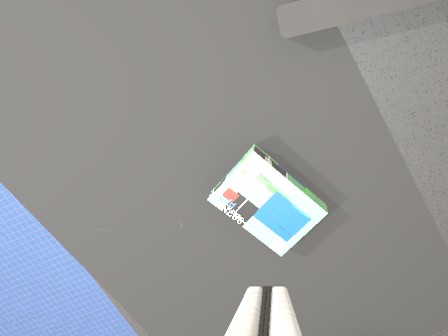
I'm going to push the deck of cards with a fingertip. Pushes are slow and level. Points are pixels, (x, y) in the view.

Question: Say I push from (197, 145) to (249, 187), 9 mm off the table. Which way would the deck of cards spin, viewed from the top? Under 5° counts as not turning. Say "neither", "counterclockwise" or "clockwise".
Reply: neither
